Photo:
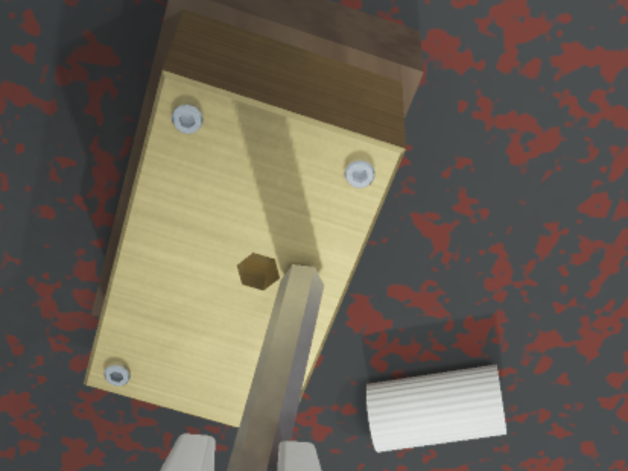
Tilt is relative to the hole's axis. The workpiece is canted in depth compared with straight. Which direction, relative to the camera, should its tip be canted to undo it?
Toward the camera

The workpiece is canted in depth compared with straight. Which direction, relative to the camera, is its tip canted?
Away from the camera

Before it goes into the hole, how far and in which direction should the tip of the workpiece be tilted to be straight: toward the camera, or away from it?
3° toward the camera

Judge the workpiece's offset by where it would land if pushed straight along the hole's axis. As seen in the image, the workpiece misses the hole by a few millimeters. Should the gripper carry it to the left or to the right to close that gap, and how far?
To the left, 7.5 mm

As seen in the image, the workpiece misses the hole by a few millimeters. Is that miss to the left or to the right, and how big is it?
To the right, 7.5 mm

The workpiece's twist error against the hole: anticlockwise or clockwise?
The twist error is anticlockwise.

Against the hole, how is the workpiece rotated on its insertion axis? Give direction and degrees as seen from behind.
Anticlockwise 15°

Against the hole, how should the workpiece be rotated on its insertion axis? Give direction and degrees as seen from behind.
Clockwise 15°

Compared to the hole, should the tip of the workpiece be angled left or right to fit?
Left.

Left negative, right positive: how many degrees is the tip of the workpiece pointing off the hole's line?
5°

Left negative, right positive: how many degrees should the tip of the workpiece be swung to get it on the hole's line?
-5°
